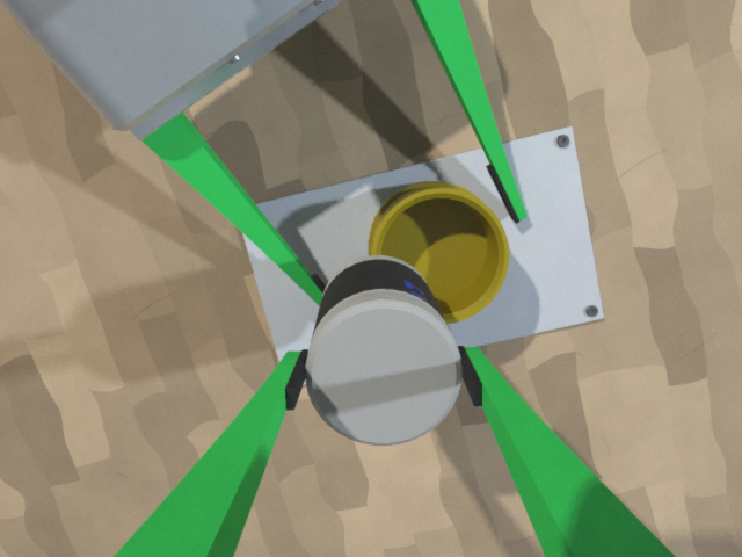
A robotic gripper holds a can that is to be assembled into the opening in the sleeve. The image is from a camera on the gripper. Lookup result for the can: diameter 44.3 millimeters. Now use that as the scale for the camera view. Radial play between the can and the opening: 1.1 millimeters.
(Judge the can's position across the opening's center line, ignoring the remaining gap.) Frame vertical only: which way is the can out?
Toward the bottom

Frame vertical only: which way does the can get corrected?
Toward the top

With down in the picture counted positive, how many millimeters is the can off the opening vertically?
20.0 mm

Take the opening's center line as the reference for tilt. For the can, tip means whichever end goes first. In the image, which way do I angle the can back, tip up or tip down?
Tip down

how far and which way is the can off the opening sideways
24.5 mm left

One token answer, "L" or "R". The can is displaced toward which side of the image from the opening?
L

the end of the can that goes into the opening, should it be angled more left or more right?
right
